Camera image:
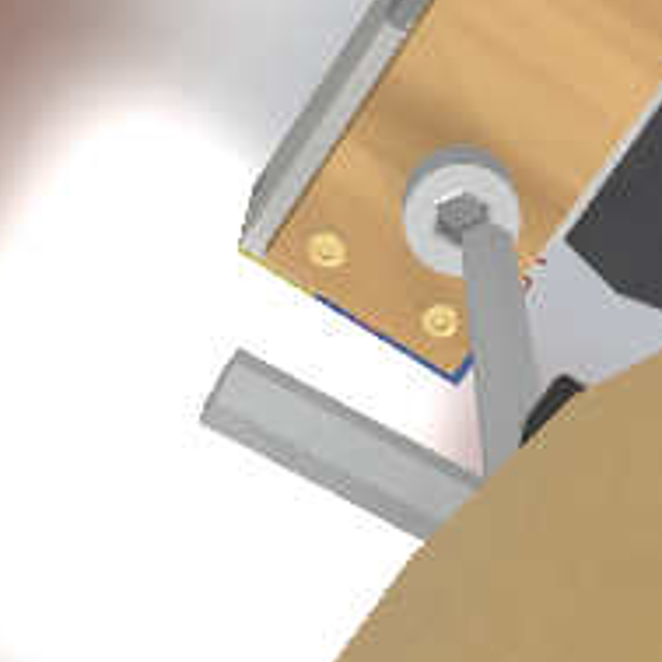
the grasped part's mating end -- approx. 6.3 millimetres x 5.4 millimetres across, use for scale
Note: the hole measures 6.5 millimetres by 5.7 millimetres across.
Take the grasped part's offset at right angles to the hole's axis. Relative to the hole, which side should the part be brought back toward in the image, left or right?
Left

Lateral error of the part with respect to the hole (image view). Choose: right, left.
Right

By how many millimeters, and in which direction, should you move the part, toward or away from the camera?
1 mm toward the camera

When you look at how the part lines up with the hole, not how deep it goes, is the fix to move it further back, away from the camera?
No

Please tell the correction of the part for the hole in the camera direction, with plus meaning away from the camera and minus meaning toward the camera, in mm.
-1 mm
